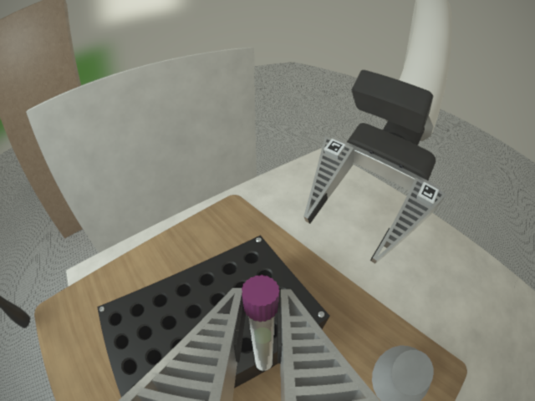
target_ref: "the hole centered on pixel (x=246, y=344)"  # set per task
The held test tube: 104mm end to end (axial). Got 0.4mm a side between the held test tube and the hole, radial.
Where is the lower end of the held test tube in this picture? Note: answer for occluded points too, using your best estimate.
(263, 363)

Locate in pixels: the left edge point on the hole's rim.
(237, 344)

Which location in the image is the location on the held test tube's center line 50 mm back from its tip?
(262, 340)

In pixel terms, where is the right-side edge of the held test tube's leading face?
(271, 363)

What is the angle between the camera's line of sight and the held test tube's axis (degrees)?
16 degrees

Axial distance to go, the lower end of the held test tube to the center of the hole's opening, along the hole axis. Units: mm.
Hard to tell at this size: probably 0 to 17 mm. A closer look would settle it.

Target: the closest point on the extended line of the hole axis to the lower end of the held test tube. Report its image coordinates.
(245, 343)

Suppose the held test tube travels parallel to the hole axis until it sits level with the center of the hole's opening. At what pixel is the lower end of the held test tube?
(263, 364)

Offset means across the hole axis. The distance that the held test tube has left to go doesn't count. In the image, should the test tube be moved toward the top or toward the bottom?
Top

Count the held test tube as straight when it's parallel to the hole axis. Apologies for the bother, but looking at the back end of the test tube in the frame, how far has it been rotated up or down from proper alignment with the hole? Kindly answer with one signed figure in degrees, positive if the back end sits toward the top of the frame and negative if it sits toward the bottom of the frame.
+5°

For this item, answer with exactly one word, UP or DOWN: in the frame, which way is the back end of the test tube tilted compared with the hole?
UP

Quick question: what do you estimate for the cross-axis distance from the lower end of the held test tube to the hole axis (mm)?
21.1 mm
